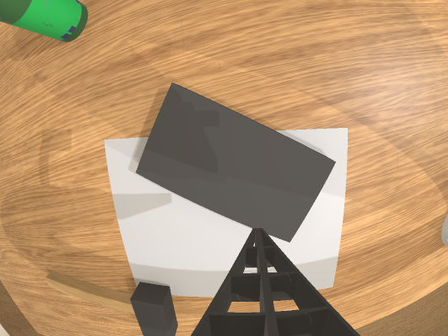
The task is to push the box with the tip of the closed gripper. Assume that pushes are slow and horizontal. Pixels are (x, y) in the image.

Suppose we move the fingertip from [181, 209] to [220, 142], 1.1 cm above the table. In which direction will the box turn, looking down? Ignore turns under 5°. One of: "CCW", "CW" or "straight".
CW
